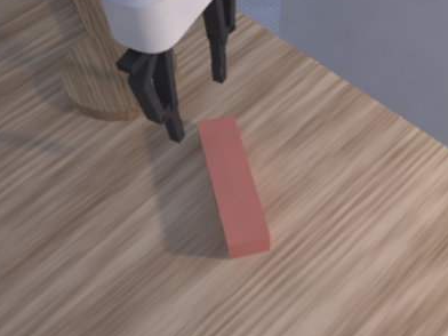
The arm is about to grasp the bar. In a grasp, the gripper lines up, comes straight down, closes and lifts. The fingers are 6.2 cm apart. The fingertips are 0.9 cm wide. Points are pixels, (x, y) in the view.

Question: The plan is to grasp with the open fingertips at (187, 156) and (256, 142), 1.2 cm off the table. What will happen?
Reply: It's held firmly, and lifts cleanly.
